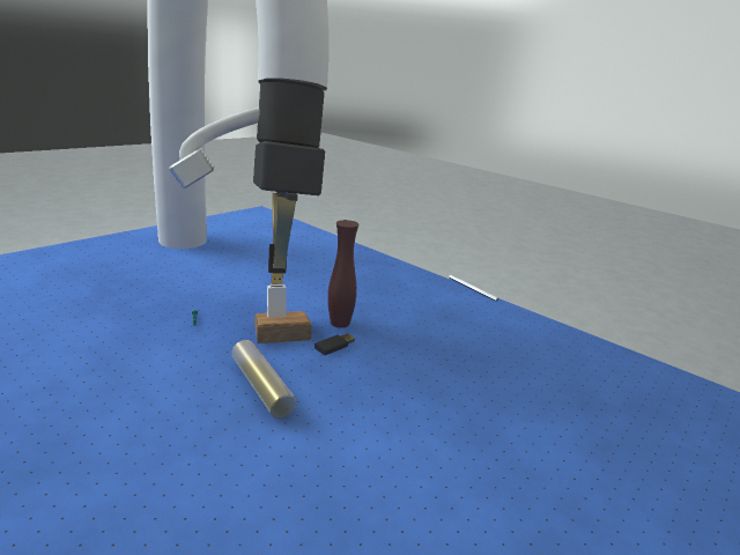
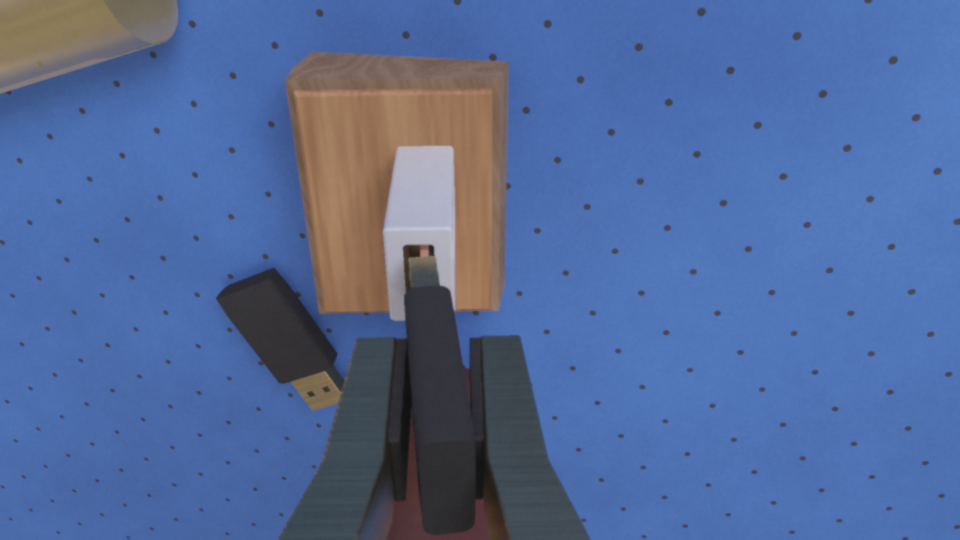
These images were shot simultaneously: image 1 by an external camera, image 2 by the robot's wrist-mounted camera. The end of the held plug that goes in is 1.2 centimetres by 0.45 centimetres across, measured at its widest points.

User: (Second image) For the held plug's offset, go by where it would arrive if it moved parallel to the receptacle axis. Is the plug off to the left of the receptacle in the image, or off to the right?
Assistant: It's off to the right.

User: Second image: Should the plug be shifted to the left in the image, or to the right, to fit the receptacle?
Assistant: It should be shifted to the left.

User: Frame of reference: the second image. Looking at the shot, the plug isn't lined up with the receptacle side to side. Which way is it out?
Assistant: Right

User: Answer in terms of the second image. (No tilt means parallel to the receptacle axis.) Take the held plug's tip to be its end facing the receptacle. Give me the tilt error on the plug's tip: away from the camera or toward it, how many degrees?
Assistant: Toward the camera, 2°

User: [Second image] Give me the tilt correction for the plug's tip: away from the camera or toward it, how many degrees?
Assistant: Away from the camera, 2°

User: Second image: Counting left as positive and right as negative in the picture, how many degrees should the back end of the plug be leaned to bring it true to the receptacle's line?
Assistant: 6°

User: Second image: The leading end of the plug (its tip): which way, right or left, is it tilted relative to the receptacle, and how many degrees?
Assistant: Left, 6°

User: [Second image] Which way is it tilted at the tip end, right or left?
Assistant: left
